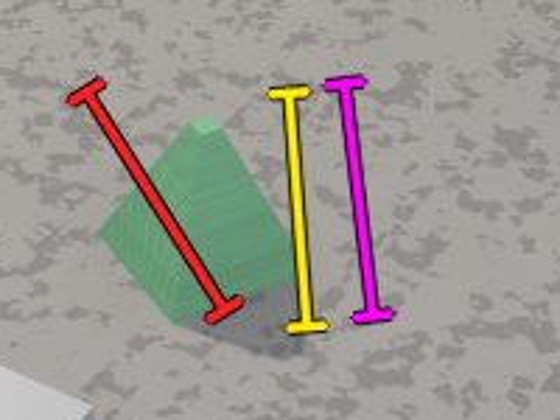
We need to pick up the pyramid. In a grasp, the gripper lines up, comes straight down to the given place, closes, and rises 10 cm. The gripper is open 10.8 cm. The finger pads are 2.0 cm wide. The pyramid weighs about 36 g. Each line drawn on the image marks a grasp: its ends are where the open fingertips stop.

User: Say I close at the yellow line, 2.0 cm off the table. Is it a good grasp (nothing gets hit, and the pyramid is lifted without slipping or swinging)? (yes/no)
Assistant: no
